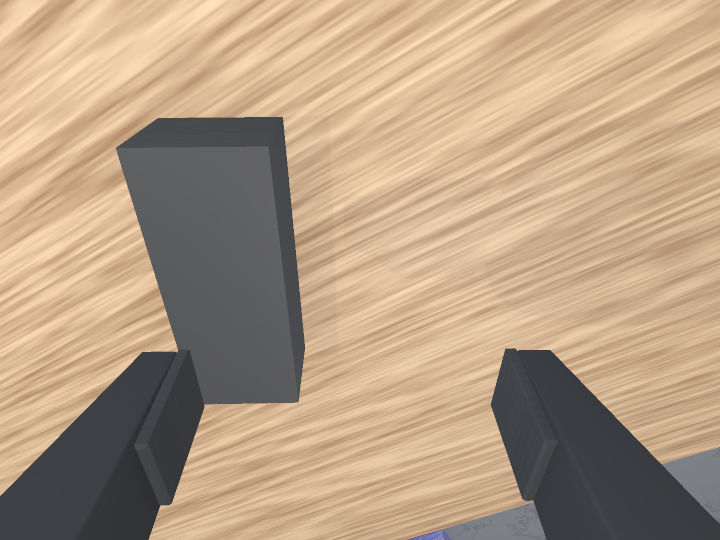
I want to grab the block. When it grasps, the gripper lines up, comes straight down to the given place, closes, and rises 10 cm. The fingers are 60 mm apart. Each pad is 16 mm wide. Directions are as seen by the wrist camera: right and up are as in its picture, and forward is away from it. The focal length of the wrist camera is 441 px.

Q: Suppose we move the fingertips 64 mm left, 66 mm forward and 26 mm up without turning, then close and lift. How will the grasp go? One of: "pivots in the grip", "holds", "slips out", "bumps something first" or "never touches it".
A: bumps something first

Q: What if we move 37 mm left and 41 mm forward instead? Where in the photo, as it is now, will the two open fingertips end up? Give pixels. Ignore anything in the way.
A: (123, 343) and (329, 343)

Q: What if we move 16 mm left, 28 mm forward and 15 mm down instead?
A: (176, 410) and (404, 408)

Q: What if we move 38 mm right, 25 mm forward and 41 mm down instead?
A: (384, 513) and (614, 510)

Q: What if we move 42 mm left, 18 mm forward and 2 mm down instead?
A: (50, 368) and (300, 367)

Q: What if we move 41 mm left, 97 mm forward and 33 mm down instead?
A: (184, 400) and (327, 399)

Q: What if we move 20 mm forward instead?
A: (228, 357) and (471, 356)
